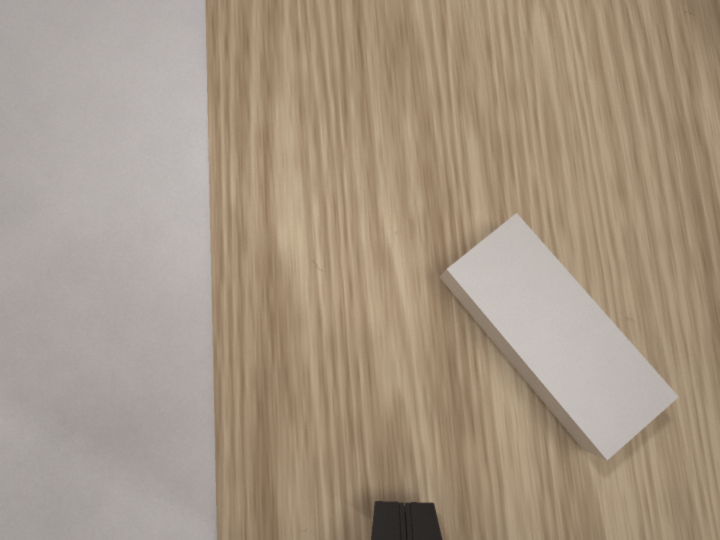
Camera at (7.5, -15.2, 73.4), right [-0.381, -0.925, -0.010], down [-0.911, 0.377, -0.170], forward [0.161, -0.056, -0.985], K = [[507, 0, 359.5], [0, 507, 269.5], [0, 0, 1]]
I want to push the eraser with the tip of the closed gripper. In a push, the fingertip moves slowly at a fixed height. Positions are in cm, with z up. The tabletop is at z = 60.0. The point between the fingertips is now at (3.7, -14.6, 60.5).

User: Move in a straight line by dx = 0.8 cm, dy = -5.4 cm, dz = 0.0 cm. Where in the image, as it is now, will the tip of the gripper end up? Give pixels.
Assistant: (592, 395)

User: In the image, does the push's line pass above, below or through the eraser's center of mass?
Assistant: Below it

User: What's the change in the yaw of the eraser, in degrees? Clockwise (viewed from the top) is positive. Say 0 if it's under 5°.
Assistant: -27
